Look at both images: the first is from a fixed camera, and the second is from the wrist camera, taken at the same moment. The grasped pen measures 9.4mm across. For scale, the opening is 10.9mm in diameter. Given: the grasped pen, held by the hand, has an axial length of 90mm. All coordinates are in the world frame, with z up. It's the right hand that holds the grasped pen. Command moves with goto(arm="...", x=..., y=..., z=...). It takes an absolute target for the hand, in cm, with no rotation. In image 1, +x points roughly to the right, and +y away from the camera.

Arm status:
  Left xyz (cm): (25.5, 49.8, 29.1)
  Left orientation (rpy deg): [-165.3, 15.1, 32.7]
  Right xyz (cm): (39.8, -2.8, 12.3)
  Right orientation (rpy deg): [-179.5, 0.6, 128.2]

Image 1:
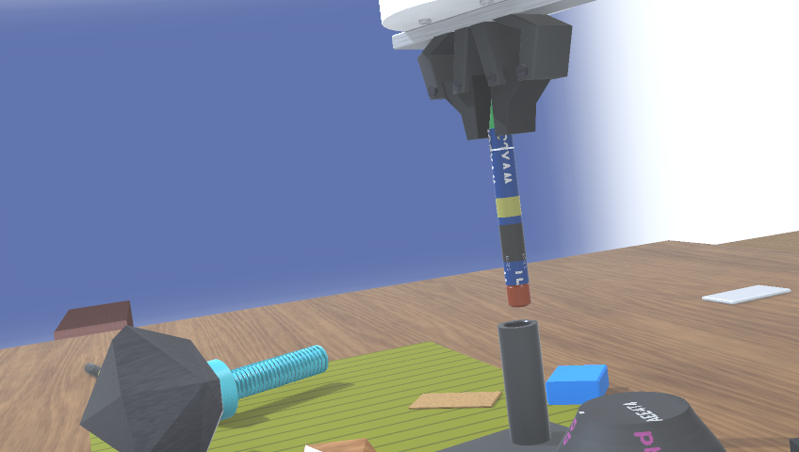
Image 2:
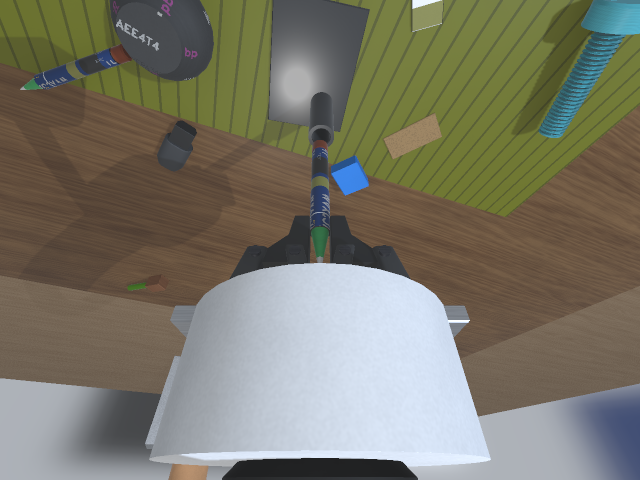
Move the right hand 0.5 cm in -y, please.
goto(arm="right", x=39.8, y=-3.3, z=12.3)
